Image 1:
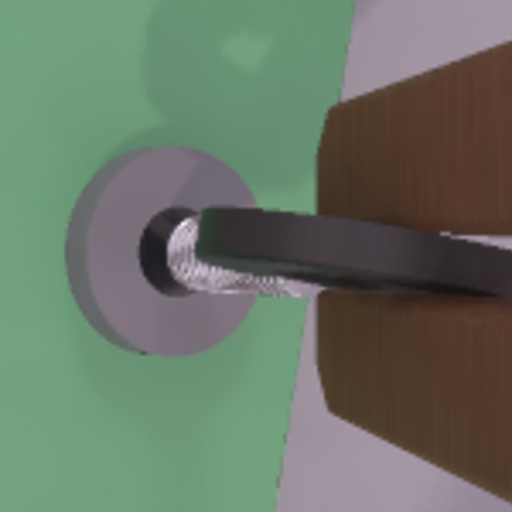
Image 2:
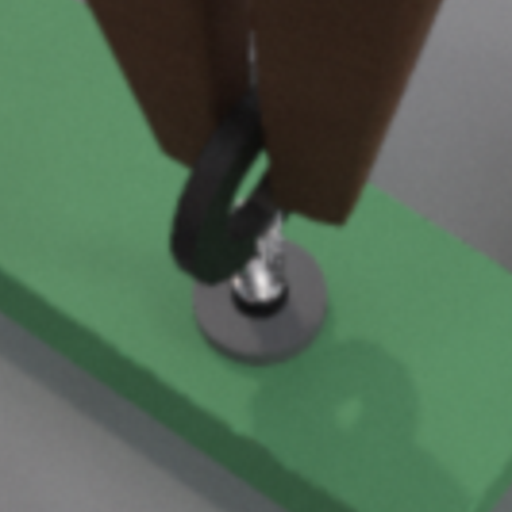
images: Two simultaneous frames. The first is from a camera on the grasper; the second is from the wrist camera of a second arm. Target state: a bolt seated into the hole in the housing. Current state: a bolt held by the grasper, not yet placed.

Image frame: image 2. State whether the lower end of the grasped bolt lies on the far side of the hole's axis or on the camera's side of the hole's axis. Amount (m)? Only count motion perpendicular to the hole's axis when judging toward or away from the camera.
0.0000 m
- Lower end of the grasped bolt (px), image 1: (197, 252)
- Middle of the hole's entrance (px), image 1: (178, 251)
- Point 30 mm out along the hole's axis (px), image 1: (441, 266)
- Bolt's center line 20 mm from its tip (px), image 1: (368, 262)
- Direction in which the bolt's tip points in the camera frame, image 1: [-0.51, 0.00, 0.86]
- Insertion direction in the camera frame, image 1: [-0.51, 0.00, 0.86]
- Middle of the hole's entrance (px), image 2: (259, 293)
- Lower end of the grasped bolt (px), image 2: (259, 282)
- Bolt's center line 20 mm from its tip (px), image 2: (253, 179)
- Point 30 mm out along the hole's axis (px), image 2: (251, 132)
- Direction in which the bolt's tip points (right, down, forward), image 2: [0.03, 0.34, 0.94]
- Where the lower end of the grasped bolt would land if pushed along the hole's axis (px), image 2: (259, 293)
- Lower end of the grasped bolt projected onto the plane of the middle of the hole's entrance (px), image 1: (178, 251)
